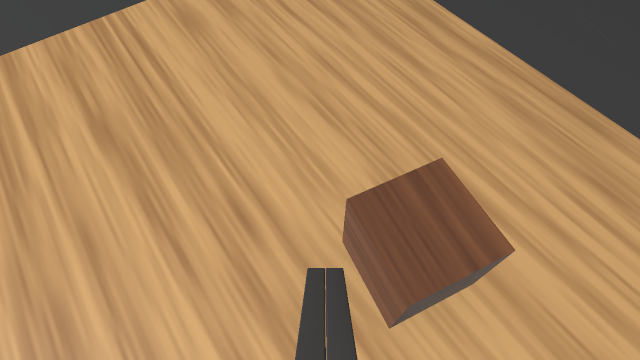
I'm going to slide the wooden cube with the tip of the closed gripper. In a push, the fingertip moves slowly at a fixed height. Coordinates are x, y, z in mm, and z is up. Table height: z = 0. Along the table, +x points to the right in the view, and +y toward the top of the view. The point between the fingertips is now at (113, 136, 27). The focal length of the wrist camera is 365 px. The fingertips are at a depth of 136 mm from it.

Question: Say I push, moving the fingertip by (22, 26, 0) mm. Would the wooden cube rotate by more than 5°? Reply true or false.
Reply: true

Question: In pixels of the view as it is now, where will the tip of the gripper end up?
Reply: (379, 222)

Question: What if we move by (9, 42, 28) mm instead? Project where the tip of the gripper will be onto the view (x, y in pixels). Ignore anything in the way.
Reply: (349, 150)

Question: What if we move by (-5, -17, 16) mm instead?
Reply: (308, 329)

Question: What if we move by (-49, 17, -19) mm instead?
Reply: (214, 260)

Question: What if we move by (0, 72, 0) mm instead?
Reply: (324, 133)
